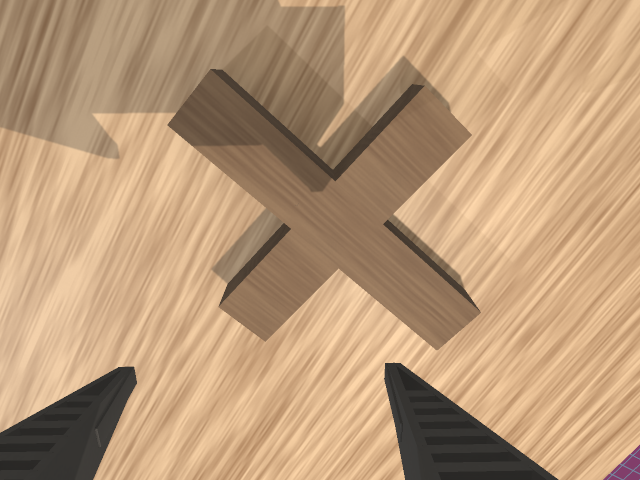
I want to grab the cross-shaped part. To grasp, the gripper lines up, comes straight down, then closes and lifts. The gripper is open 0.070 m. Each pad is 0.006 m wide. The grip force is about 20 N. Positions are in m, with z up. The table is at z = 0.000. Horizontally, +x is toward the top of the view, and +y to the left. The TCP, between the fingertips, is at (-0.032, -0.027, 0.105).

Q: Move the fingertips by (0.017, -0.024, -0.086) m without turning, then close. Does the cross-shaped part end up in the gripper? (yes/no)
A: yes
